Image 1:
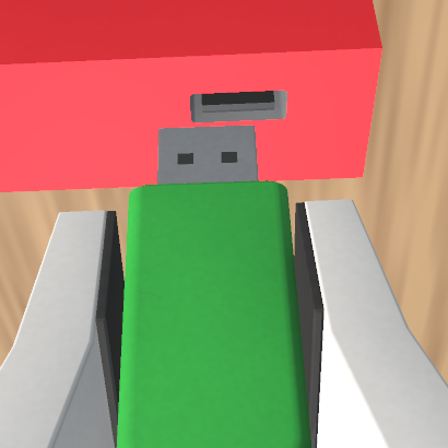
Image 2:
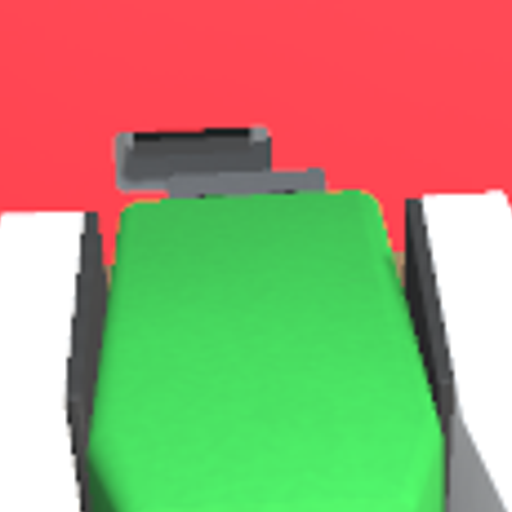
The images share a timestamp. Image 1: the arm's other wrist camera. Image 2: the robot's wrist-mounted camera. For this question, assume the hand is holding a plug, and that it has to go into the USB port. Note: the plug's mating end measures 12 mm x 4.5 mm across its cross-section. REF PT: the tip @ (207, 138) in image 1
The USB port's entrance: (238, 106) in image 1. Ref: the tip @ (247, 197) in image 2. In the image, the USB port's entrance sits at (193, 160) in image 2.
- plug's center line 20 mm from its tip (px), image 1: (210, 263)
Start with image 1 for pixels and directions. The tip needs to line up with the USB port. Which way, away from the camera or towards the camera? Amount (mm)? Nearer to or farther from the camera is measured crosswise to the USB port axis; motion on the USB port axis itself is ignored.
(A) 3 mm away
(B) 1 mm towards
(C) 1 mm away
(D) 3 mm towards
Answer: C
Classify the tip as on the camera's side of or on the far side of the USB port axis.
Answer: camera's side
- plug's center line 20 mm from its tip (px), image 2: (254, 306)
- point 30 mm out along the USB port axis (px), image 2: (184, 308)
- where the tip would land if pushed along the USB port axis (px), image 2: (246, 170)
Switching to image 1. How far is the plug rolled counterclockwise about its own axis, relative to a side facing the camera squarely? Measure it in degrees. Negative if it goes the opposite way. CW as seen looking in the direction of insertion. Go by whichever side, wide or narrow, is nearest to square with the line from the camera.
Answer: +1
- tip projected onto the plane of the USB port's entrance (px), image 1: (205, 101)
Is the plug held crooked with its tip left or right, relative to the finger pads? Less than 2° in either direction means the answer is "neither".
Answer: neither
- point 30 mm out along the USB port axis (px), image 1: (251, 294)
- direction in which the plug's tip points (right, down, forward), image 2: [-0.02, -0.42, 0.91]
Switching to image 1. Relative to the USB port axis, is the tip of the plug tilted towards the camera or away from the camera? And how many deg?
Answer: 1° away
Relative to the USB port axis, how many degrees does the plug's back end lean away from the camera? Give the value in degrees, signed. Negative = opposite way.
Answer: -1
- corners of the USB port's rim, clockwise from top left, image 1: (189, 94), (287, 89), (286, 119), (191, 123)
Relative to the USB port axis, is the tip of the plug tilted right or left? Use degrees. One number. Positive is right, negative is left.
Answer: +1
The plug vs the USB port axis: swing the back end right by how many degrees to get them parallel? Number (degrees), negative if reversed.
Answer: +1
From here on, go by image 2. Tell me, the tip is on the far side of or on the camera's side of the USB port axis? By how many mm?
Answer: 1 mm to the far side
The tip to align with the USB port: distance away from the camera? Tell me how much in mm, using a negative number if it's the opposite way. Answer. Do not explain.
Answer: -1
